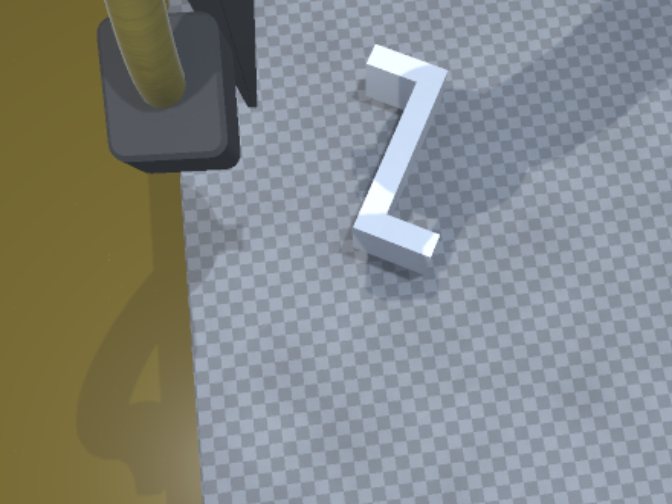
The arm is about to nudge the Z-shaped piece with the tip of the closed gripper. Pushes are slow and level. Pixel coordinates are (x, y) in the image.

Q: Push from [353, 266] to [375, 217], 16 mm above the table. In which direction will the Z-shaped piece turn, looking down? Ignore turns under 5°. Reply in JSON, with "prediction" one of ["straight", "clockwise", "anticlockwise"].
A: {"prediction": "straight"}

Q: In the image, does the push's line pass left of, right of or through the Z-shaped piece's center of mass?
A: Through it

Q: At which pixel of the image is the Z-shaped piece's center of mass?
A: [399, 160]
